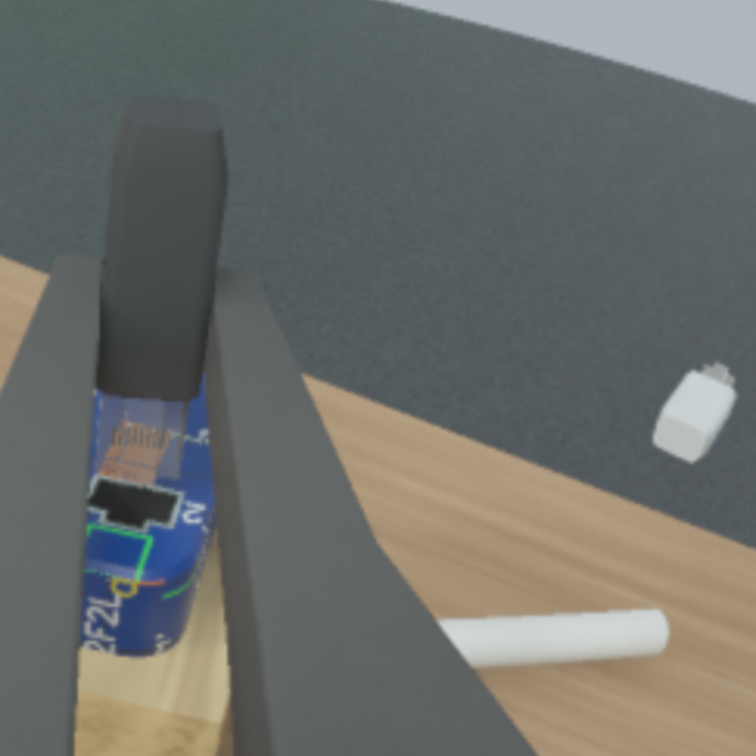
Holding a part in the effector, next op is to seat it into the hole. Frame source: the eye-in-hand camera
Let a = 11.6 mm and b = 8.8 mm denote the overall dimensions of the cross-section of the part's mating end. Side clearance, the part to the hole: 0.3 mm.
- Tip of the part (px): [136, 462]
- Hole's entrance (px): [132, 500]
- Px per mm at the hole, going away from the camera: 4.3
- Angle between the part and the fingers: 90 deg
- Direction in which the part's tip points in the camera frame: [-0.08, 0.88, 0.46]
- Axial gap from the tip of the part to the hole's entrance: 7 mm
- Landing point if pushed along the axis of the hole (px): [132, 501]
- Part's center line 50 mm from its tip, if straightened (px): [173, 123]
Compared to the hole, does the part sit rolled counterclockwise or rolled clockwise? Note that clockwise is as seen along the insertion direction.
Counterclockwise
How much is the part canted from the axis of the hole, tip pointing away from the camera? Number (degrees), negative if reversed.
0
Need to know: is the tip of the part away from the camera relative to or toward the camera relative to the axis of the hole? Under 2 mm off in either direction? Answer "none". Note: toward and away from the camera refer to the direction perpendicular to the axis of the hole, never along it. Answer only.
none
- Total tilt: 0 deg
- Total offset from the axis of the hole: 0 mm
